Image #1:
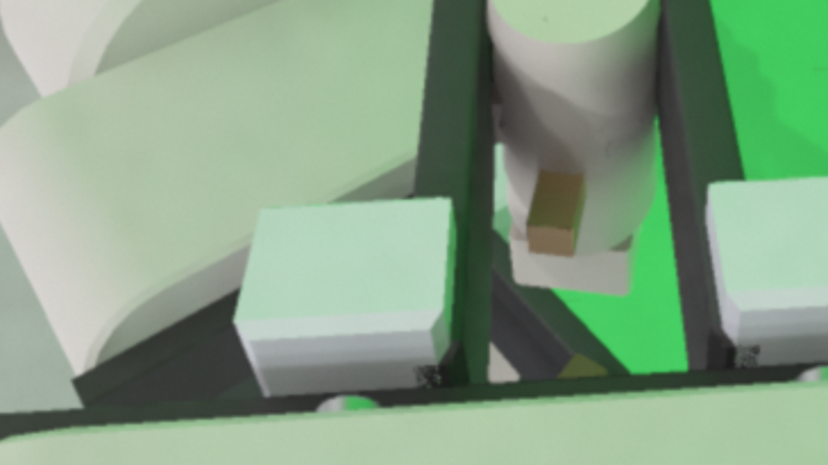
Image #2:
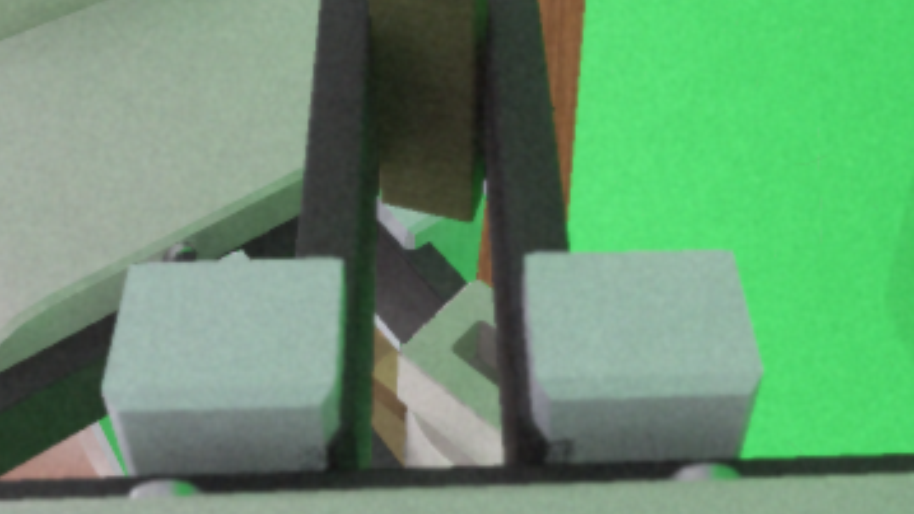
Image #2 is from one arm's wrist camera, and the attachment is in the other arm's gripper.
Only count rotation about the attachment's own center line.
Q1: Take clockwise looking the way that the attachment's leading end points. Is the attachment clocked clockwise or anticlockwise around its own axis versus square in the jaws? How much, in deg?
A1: clockwise, 12°

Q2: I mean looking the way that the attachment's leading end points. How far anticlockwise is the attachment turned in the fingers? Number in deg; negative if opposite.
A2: -12

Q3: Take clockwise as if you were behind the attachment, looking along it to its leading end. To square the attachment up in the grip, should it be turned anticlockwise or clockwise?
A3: anticlockwise
